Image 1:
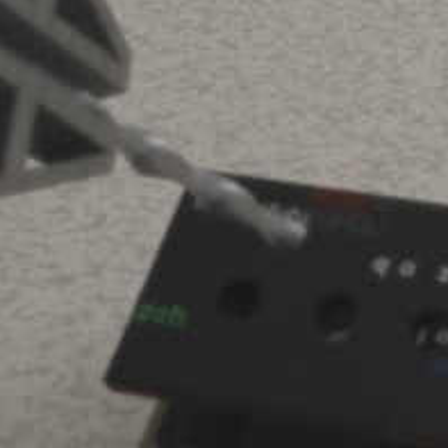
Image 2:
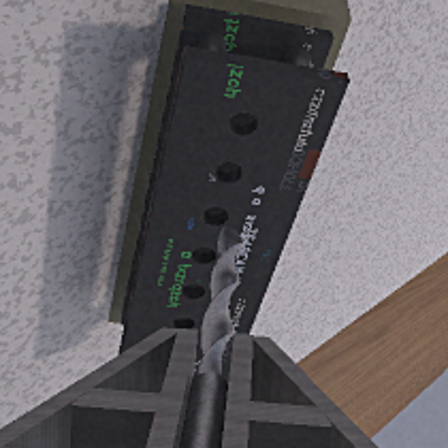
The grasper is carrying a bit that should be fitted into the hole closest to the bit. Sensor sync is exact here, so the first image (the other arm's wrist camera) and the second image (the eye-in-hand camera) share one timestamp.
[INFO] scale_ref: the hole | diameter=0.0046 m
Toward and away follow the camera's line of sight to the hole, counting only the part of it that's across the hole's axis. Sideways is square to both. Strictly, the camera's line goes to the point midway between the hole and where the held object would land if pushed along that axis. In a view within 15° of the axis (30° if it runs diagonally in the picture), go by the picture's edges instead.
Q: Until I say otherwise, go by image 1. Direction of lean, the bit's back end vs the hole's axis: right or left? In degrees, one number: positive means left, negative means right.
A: 20.4
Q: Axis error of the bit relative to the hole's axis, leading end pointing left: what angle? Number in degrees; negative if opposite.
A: -20.4
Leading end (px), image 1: (293, 242)
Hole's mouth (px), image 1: (333, 313)
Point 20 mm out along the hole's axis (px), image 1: (266, 202)
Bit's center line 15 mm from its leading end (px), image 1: (185, 177)
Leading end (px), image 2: (232, 234)
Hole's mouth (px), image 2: (228, 173)
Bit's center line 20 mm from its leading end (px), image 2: (219, 321)
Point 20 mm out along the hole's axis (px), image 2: (234, 271)
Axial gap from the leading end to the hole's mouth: 13.2 mm
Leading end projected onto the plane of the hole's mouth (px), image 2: (228, 174)
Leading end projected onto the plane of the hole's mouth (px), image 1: (335, 313)
